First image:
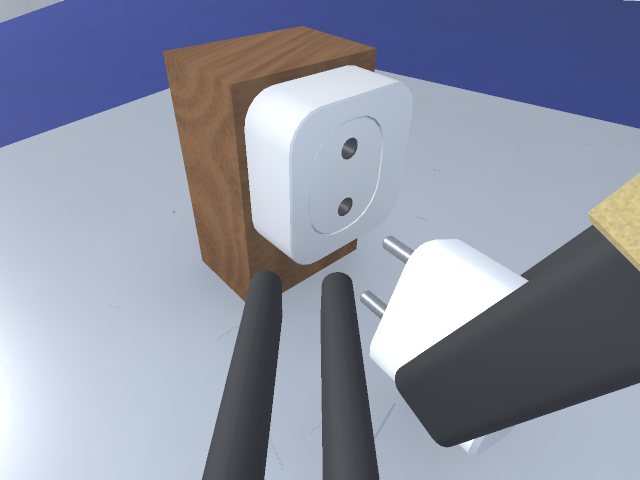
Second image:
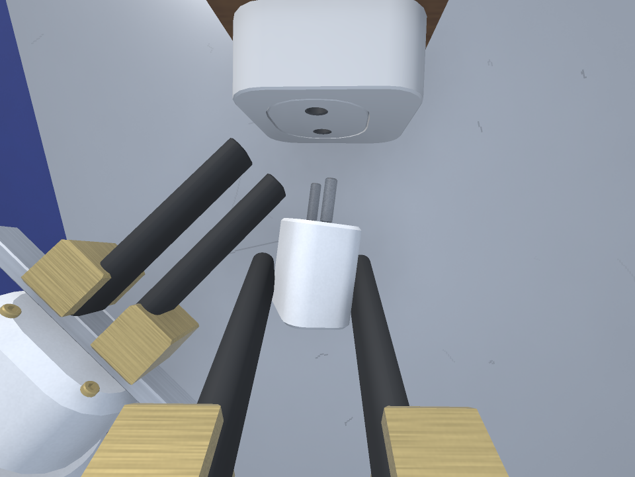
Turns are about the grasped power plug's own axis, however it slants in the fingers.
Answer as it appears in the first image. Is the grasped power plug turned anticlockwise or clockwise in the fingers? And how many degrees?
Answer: 17° clockwise
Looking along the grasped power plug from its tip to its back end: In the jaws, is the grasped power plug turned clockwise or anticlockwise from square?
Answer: Anticlockwise
